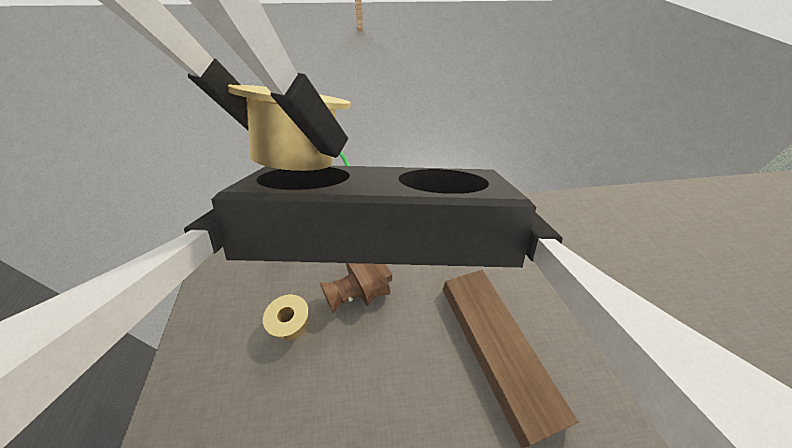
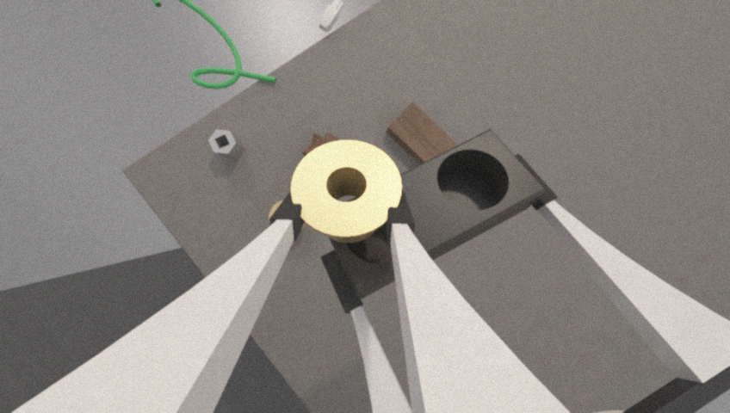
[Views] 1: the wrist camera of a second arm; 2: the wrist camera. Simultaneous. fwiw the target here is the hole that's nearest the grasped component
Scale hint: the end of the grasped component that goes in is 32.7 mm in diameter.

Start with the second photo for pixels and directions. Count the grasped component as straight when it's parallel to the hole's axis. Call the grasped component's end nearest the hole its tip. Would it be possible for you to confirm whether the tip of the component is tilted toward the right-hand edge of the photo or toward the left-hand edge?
It is tilted toward the left-hand edge.

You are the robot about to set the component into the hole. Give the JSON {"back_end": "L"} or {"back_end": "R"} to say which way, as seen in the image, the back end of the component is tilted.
{"back_end": "R"}

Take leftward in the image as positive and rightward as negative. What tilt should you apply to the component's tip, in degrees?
-7°

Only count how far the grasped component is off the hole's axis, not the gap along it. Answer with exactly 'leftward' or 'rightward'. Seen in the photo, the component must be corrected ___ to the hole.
rightward

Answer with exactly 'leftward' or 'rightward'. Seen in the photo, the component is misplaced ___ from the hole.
leftward

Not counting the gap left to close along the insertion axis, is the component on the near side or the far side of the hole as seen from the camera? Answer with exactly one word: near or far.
far
